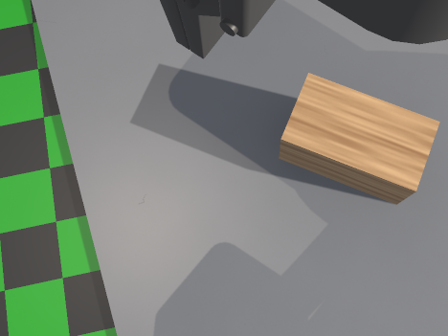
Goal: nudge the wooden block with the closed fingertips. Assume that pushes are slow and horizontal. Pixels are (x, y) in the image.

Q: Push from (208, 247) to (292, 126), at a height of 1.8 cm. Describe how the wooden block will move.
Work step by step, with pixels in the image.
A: In the image, it goes mostly up.
The center of mass is at (354, 141).
The push's line passes left of the center of mass.
Pushing up, left of the center of mass, turns it clockwise.
Answer: It slides, and turns clockwise by about 25° (seen from above).
